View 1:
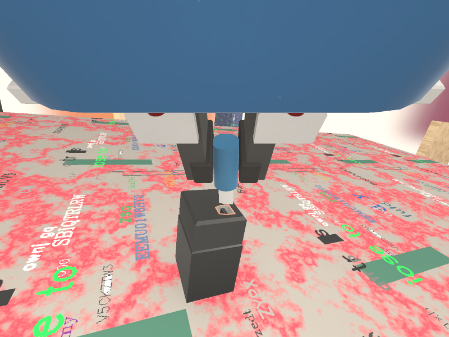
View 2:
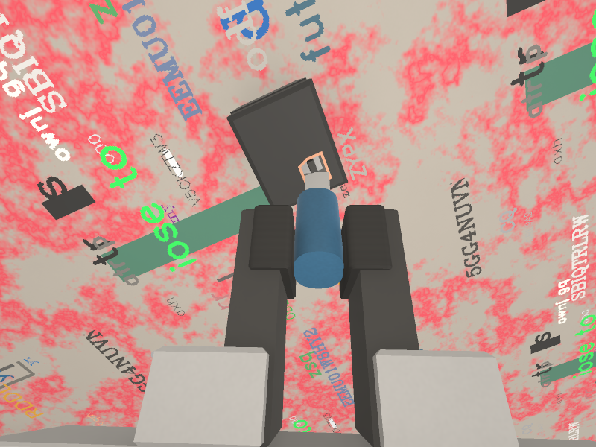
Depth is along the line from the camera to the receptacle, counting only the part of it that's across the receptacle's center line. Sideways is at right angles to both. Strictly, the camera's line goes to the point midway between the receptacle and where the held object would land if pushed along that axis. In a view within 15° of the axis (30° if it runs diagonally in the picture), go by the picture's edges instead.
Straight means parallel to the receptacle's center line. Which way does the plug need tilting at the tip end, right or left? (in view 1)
Left

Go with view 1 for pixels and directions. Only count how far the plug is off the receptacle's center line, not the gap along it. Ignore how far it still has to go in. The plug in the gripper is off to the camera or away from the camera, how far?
To the camera, 2 mm.

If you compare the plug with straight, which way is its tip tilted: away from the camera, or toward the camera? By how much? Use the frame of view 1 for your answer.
Away from the camera, 18 degrees

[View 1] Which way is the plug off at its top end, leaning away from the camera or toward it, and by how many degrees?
Toward the camera, 18°

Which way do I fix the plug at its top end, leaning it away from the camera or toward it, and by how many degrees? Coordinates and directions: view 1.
Away from the camera, 18°

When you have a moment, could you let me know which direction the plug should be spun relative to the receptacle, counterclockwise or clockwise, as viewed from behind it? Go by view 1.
Counterclockwise

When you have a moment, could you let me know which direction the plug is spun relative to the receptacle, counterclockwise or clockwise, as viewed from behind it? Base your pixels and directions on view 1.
Clockwise
